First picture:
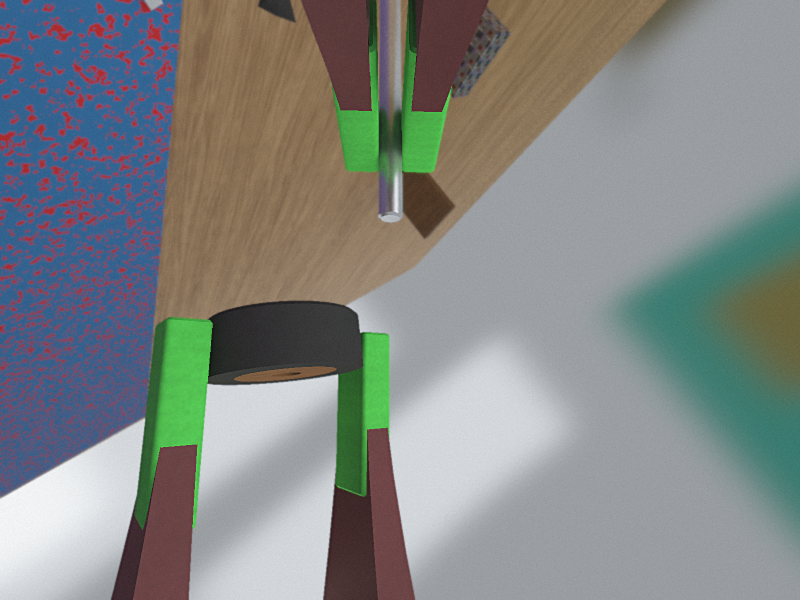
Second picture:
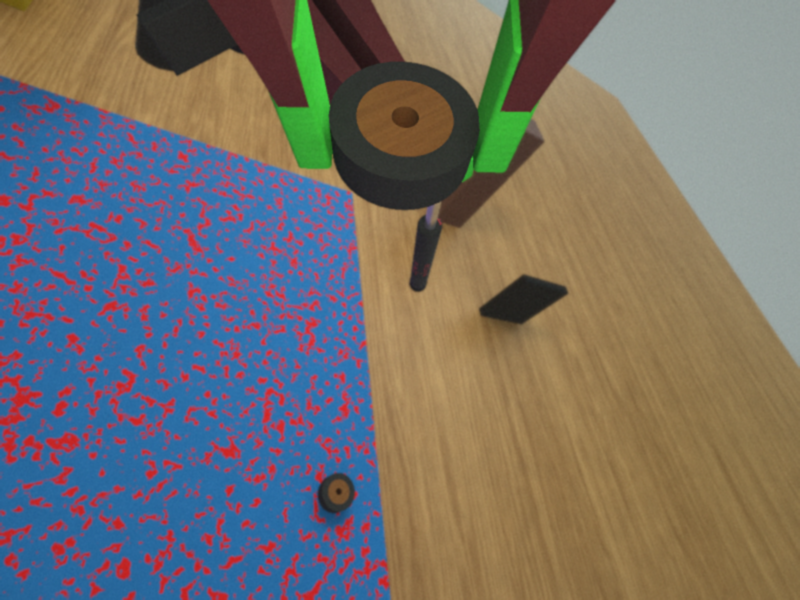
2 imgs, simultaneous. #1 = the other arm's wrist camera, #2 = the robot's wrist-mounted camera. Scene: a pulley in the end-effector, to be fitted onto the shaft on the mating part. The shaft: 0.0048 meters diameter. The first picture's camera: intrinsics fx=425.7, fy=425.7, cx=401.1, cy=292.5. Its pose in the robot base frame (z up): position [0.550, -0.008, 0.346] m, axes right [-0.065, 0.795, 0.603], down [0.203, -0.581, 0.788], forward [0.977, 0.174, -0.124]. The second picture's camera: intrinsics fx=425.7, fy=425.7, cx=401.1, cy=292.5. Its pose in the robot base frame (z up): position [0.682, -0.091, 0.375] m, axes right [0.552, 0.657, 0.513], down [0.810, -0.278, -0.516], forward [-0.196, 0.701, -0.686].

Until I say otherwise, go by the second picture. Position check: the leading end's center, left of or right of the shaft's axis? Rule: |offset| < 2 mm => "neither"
left
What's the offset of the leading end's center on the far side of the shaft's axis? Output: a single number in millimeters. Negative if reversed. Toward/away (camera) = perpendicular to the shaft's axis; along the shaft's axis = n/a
-20.2
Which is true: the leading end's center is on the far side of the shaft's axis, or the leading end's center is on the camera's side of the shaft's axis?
camera's side
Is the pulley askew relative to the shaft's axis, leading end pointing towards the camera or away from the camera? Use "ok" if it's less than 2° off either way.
towards
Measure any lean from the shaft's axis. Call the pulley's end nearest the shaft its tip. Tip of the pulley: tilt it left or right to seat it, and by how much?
Right by 2°
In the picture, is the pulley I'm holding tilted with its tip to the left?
Yes
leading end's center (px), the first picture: (283, 319)
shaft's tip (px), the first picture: (390, 218)
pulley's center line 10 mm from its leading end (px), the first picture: (286, 368)
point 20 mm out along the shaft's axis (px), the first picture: (390, 318)
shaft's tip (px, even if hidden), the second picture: (448, 134)
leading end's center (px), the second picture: (401, 154)
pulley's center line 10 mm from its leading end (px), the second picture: (404, 121)
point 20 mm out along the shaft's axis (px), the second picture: (459, 82)
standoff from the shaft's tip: 19.2 mm
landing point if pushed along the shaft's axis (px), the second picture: (400, 194)
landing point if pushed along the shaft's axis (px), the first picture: (288, 230)
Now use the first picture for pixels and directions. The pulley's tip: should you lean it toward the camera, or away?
toward
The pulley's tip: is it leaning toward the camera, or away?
away
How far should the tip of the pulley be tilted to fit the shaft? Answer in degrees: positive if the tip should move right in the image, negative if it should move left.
+6°
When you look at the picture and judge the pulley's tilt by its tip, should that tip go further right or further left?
The tip should go further right.
